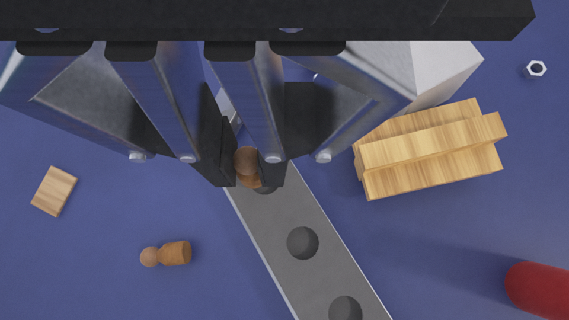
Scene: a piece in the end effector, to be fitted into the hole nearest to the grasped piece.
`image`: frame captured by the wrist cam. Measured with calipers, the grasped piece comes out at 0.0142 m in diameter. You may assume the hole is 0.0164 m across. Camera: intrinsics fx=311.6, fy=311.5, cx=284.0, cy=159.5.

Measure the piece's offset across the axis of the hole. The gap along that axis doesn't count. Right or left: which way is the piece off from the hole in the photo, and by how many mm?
Left, 5.5 mm
